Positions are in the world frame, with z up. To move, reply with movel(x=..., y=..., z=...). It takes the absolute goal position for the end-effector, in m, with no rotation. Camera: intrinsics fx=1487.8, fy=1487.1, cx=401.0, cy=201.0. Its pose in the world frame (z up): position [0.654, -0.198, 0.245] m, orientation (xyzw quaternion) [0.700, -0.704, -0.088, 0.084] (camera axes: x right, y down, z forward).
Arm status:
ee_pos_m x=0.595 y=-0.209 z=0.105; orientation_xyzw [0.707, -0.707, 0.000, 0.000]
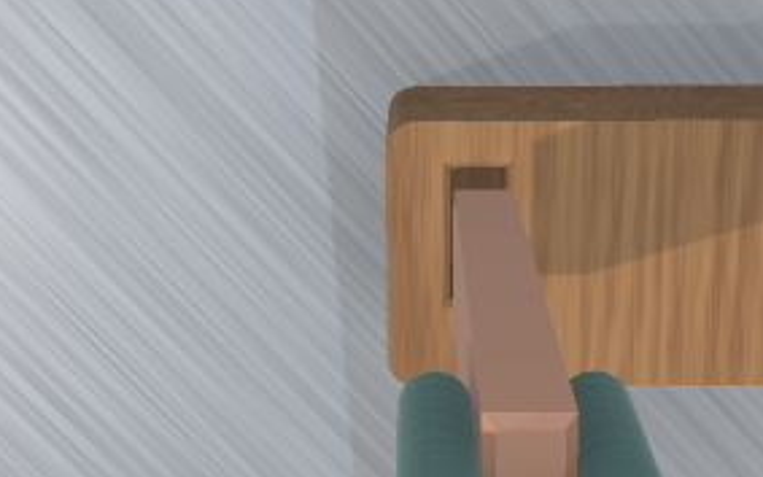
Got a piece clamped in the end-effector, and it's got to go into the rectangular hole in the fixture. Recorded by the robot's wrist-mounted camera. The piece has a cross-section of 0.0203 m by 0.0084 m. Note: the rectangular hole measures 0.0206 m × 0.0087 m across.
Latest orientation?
[0.707, -0.707, 0.000, 0.000]
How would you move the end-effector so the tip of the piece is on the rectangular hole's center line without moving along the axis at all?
movel(x=0.595, y=-0.209, z=0.105)
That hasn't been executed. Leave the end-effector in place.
movel(x=0.595, y=-0.209, z=0.105)
